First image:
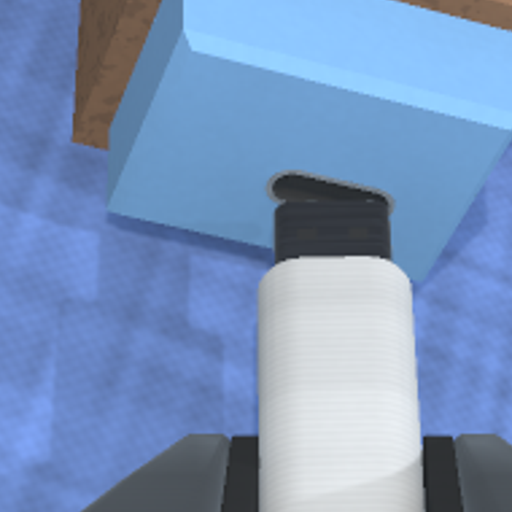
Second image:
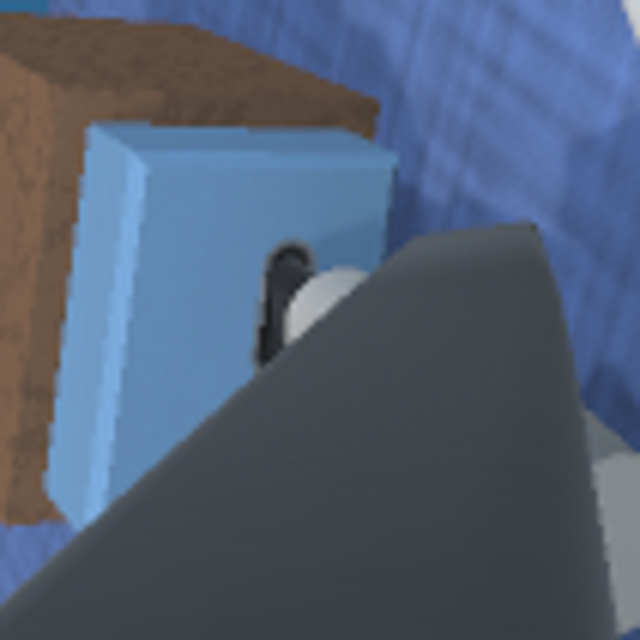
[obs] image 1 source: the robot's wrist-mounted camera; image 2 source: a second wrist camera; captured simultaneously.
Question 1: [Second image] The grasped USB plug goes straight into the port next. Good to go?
Not yet. Turn the grasped USB plug 21° clockwise, as seen from its tail end. Then push it straight in.
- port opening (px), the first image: (330, 196)
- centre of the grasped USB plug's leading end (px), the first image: (331, 210)
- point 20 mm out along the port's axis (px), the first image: (338, 420)
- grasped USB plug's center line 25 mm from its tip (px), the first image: (341, 498)
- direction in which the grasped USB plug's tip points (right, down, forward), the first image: [-0.03, -0.81, 0.58]
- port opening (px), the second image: (283, 310)
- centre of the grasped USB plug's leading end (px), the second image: (291, 315)
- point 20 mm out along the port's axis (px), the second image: (428, 412)
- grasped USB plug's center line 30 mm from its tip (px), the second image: (534, 486)
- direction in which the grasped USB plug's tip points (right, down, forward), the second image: [-0.56, -0.13, 0.82]
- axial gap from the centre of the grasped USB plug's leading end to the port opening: 1.3 mm
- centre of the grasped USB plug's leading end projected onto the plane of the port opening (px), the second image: (283, 309)
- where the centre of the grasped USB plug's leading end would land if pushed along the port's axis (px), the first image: (331, 196)
